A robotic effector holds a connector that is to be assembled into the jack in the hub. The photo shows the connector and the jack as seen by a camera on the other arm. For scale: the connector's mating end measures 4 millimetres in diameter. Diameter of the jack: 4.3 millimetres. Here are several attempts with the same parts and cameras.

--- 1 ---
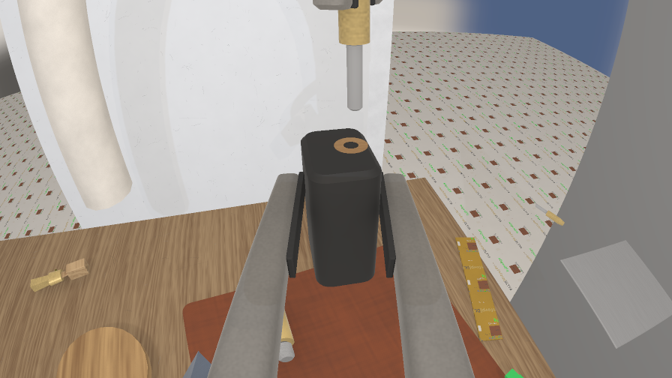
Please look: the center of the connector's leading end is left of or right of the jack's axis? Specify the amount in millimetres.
1.1 mm right
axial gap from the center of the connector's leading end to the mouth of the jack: 12.5 mm

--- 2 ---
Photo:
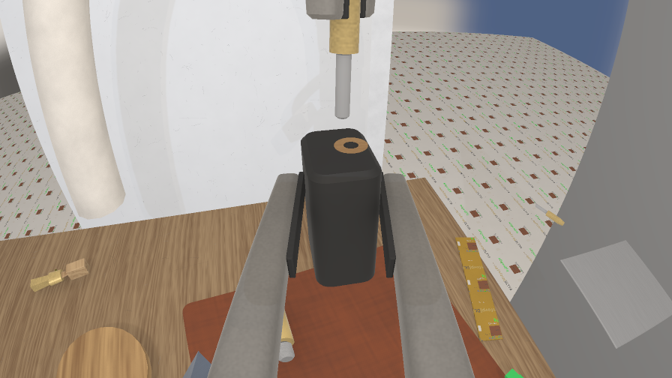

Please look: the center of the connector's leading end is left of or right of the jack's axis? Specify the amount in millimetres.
2.4 mm left
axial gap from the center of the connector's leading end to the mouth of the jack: 9.1 mm

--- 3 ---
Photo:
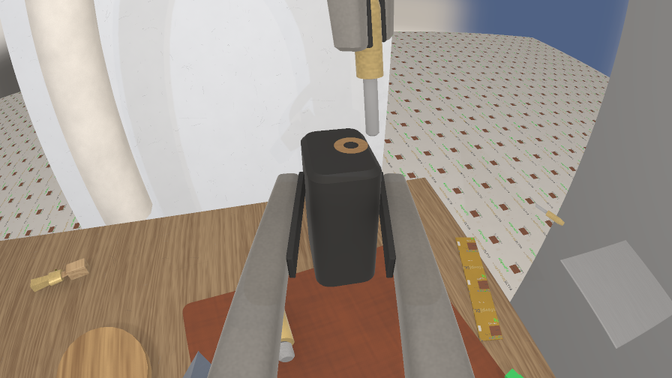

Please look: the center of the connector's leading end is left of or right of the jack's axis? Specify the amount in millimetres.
6.2 mm right
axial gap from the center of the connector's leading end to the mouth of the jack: 1.2 mm

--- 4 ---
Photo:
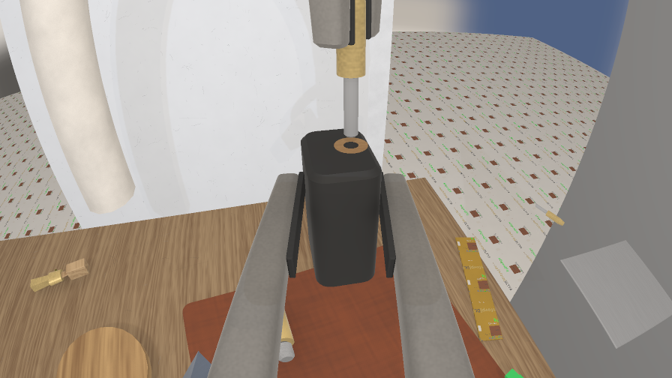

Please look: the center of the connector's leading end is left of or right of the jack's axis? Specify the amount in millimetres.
0.0 mm
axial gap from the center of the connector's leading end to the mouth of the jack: 3.1 mm

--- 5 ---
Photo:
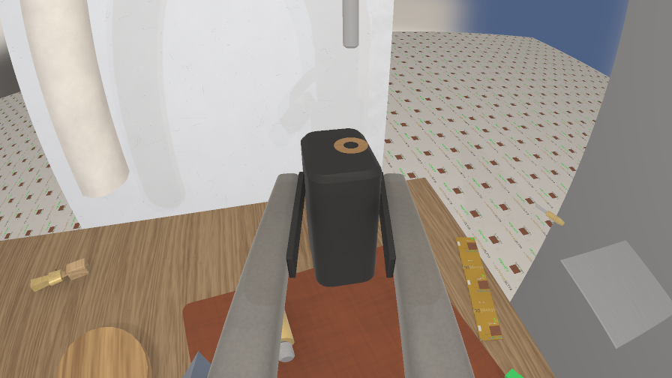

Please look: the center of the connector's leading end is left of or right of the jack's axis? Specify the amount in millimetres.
0.0 mm
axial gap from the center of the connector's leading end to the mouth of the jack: 28.3 mm

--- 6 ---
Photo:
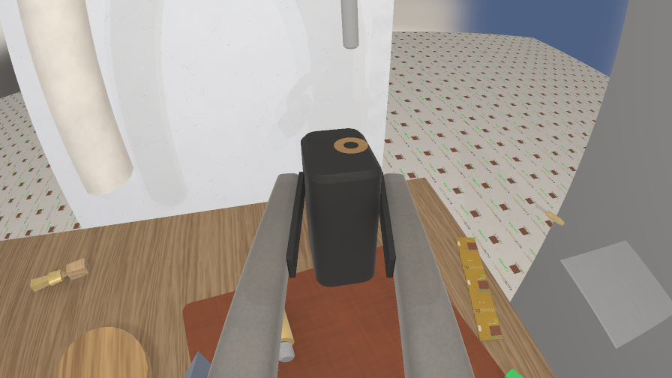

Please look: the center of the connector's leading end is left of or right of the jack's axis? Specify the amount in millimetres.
0.0 mm
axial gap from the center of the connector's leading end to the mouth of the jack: 28.2 mm

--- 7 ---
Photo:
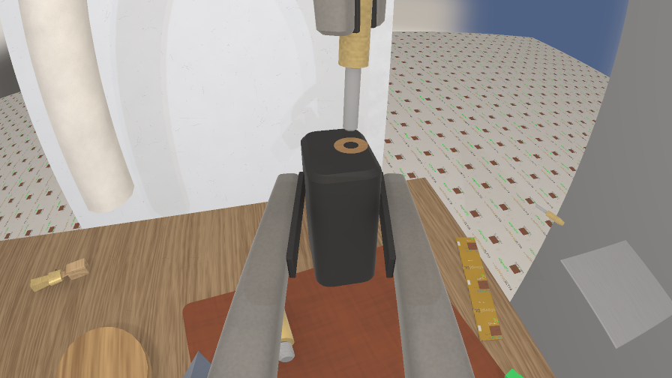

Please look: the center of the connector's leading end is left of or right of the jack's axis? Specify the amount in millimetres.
0.2 mm left
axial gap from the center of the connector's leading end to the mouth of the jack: 6.6 mm

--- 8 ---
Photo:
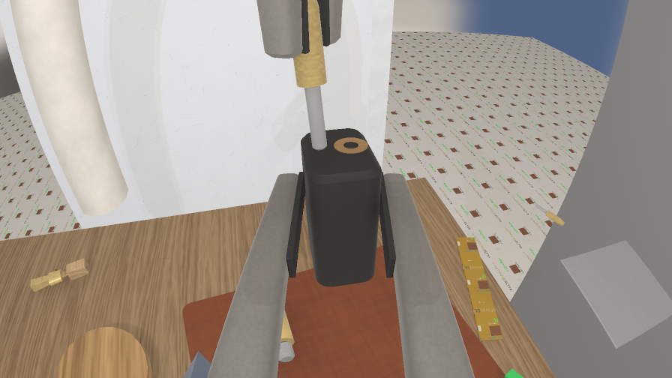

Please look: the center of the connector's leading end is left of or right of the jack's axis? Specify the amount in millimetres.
8.6 mm left
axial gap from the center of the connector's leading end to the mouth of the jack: 2.5 mm
